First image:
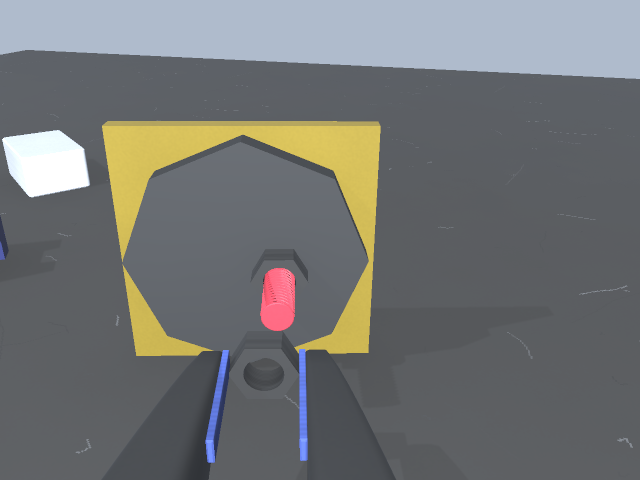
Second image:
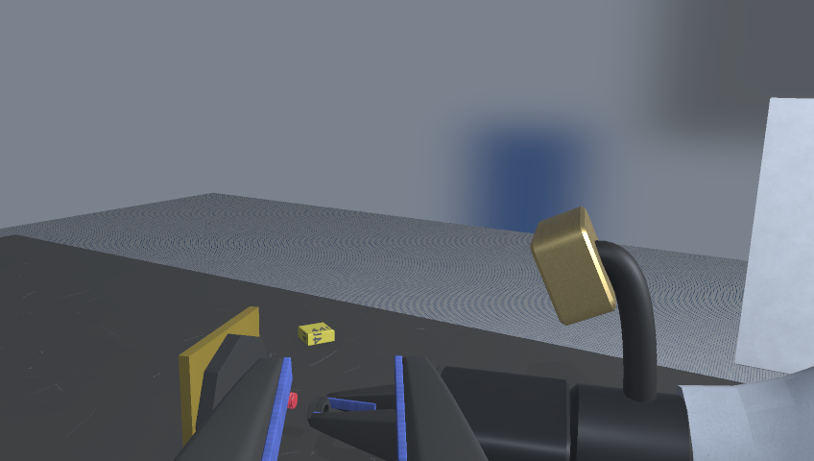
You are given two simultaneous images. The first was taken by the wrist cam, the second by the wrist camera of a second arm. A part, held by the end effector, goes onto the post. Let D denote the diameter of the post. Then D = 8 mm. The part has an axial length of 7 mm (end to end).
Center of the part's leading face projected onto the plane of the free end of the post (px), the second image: [293, 408]
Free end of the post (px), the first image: [277, 317]
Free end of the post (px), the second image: [294, 400]
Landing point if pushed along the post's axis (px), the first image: [268, 329]
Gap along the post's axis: 10.0 mm
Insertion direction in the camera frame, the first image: [-0.04, -0.42, 0.91]
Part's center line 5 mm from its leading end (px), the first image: [264, 369]
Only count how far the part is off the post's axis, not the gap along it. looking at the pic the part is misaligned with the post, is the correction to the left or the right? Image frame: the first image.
to the right
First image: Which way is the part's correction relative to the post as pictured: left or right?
Right
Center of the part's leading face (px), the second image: [312, 411]
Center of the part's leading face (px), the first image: [266, 354]
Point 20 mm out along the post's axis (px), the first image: [274, 371]
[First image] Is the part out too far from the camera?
Yes
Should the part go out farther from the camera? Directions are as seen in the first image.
No
